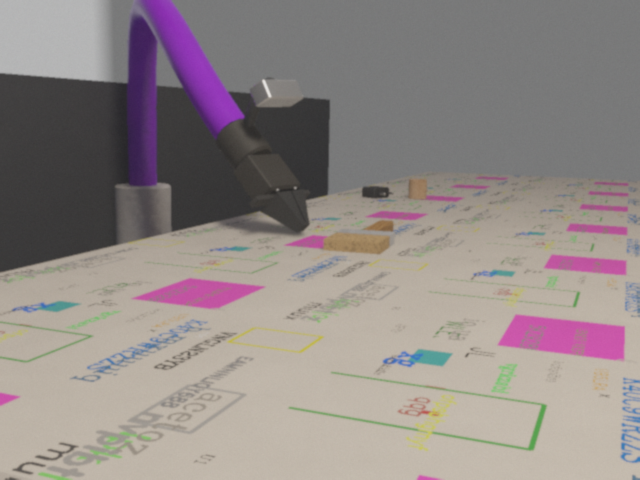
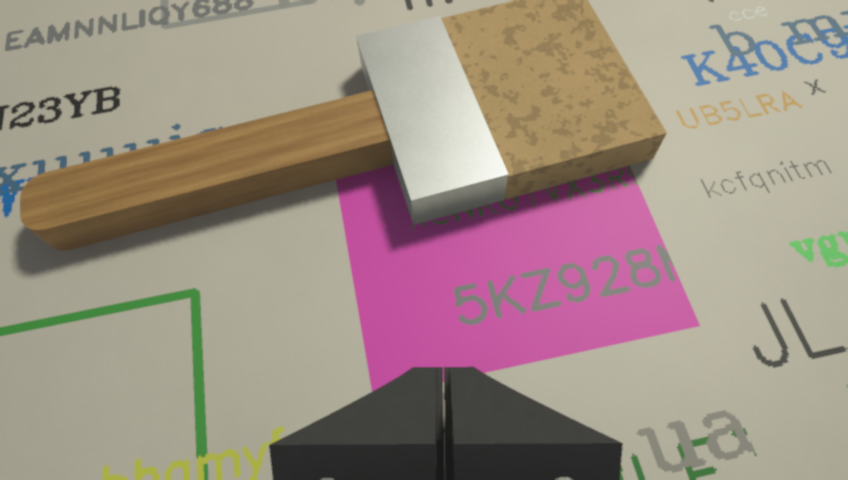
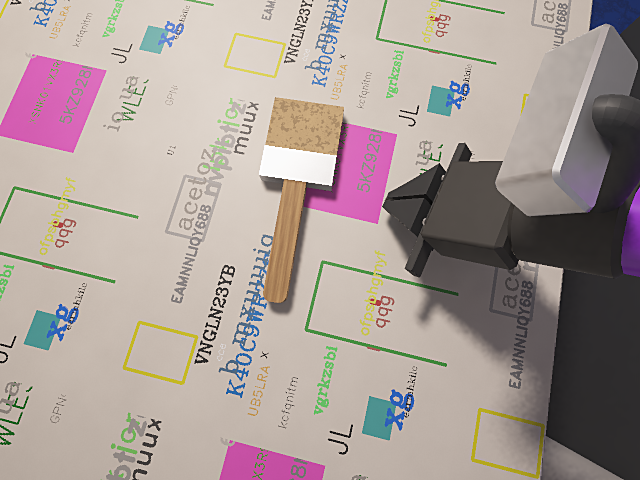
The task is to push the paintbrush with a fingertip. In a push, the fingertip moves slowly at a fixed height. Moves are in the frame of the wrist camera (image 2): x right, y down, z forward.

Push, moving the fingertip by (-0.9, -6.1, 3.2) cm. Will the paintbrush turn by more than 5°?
No
